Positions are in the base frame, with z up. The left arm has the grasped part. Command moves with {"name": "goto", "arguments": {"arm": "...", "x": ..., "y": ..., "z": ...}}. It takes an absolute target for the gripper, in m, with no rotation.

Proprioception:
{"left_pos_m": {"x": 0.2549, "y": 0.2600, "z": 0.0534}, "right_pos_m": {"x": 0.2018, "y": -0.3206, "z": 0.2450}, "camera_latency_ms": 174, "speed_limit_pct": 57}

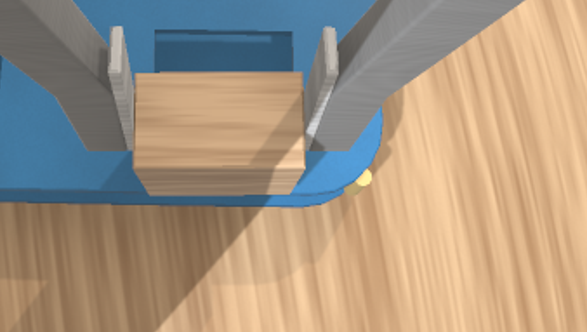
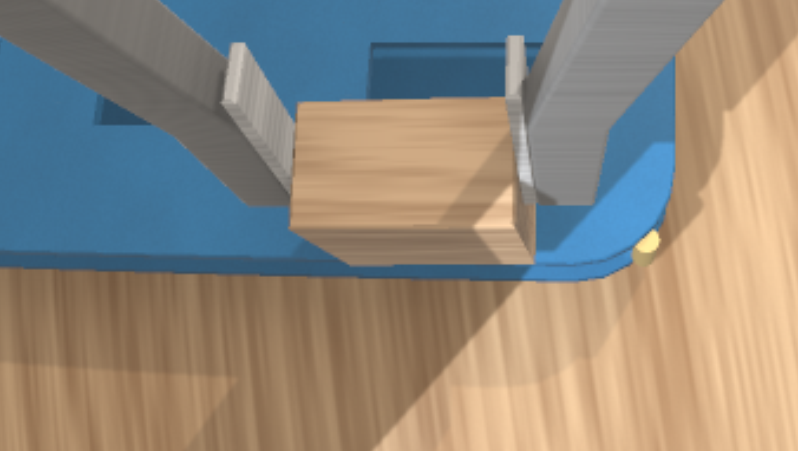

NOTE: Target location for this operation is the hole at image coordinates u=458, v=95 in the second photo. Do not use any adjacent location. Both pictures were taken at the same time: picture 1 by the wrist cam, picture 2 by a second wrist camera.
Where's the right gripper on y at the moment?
-0.3206

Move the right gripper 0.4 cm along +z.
{"name": "goto", "arguments": {"arm": "right", "x": 0.2018, "y": -0.3206, "z": 0.2490}}
